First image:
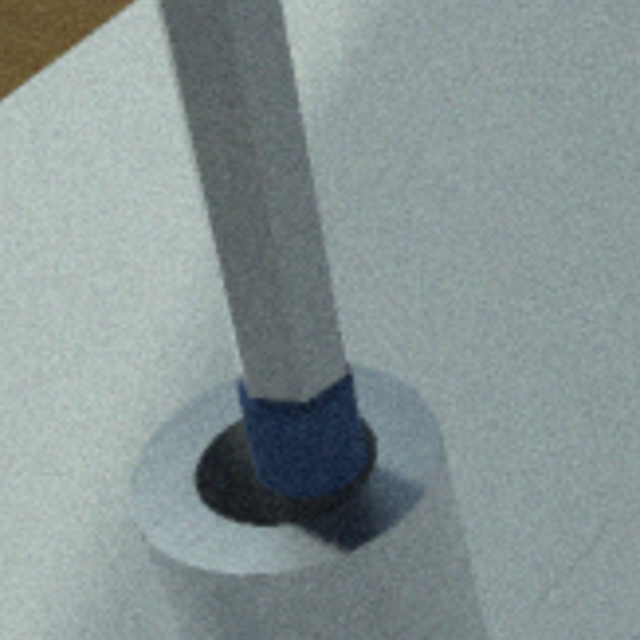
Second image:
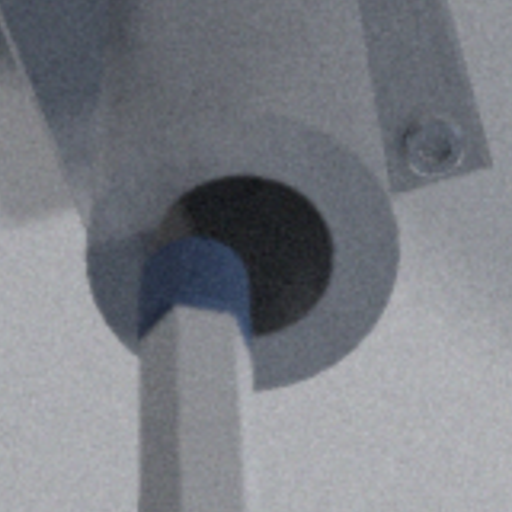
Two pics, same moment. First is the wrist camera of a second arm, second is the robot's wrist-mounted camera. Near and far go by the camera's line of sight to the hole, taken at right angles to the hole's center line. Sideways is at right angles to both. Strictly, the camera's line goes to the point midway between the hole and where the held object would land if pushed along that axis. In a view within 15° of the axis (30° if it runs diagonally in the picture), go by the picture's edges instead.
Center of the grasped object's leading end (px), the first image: (313, 471)
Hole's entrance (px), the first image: (286, 462)
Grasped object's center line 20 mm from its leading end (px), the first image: (268, 250)
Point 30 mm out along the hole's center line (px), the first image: (185, 134)
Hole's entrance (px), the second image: (242, 258)
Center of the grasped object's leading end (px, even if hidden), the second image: (192, 277)
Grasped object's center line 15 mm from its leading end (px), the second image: (196, 395)
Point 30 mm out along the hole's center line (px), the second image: (251, 484)
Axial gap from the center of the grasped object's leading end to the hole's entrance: 1.4 mm
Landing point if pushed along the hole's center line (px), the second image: (192, 268)
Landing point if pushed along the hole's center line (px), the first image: (317, 484)
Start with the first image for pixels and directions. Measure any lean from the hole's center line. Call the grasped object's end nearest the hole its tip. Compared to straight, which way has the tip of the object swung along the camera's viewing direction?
Toward the camera
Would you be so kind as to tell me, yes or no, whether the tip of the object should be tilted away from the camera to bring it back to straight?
Yes
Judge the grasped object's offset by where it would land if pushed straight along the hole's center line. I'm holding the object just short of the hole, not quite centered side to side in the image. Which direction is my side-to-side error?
Rightward.
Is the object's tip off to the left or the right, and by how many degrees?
The left, 4°
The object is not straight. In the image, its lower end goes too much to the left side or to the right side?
left
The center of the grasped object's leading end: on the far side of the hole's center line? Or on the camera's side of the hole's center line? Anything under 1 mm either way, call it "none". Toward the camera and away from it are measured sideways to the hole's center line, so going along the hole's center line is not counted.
Camera's side
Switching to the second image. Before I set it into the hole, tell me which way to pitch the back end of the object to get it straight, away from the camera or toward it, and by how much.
Toward the camera by 4°
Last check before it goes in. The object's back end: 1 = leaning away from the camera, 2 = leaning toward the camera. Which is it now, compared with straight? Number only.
1
